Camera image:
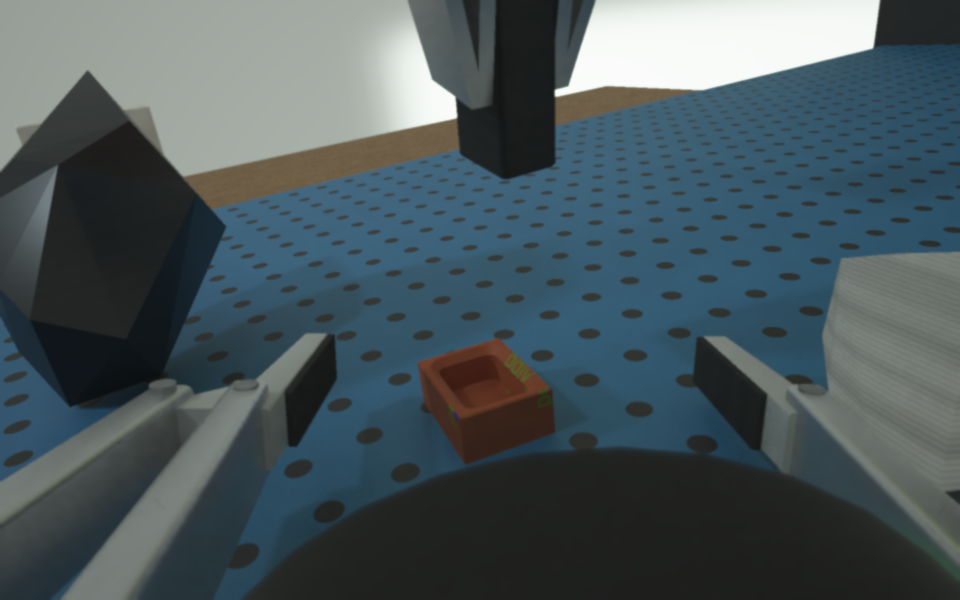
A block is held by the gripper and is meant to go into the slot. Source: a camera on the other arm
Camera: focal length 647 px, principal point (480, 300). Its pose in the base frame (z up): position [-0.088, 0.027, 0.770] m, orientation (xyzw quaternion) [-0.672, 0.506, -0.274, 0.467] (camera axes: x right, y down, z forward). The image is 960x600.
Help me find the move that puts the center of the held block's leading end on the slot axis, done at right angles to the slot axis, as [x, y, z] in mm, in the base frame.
[-7.7, 9.0, 0.0]
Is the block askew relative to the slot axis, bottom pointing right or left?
Left
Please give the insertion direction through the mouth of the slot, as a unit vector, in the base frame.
[0.00, 0.00, -1.00]
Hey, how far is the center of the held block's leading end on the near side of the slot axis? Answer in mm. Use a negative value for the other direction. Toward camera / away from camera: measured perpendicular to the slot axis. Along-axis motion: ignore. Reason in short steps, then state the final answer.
Bottom at (506, 160), slot at (480, 373)
Gap along the axis ≈ 51.5 mm
Pushed straight in, it lands at (524, 361)
Its miss has a component of 8.0 px to the far side
Scale that way ≈ 2.03 px/mm
Offset = 8.0 / 2.03 = 3.9 mm
Answer: -3.9
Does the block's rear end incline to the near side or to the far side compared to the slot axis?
Near side
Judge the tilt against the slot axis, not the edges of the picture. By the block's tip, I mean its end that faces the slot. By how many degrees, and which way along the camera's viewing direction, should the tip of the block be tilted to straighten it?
8° toward the camera
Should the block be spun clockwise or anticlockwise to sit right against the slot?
clockwise
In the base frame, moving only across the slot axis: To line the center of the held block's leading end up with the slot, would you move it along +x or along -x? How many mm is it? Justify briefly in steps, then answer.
Move right ≈ -11.1 mm, along [0.36, -0.93, 0.00]
Move to the far side ≈ -3.9 mm, along [0.93, 0.36, 0.00]
x: -11.1 × 0.36 + -3.9 × 0.93 = -7.6 mm
Answer: -x, 7.6 mm
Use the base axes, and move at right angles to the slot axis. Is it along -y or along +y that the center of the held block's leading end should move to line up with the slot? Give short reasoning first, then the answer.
Move right ≈ -11.1 mm, along [0.36, -0.93, 0.00]
Move to the far side ≈ -3.9 mm, along [0.93, 0.36, 0.00]
y: -11.1 × -0.93 + -3.9 × 0.36 = 8.9 mm
Answer: +y
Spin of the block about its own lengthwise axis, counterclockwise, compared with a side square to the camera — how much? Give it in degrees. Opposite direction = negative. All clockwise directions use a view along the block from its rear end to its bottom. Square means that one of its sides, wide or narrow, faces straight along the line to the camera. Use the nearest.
31
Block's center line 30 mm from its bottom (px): (499, 14)
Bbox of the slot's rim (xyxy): [434, 346, 531, 406]
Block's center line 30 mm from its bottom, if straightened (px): (493, 13)
